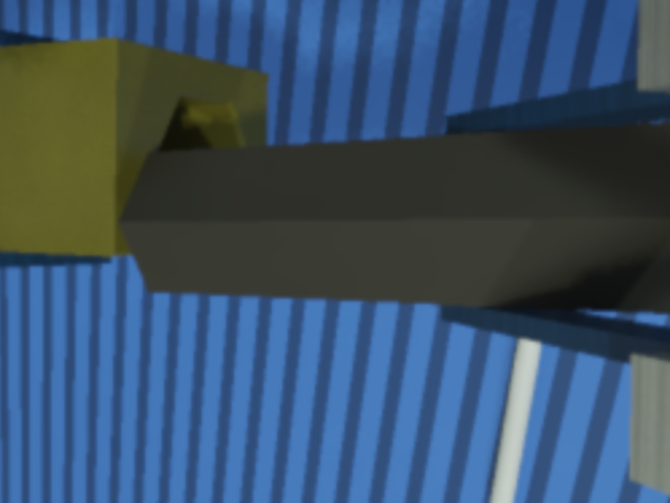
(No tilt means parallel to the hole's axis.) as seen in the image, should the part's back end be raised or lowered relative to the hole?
it should be lowered.
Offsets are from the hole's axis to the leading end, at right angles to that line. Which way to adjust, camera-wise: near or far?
Far.
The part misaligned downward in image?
Yes
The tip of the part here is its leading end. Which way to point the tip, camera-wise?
Toward the camera.
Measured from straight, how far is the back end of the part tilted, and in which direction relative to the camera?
4°, toward the camera
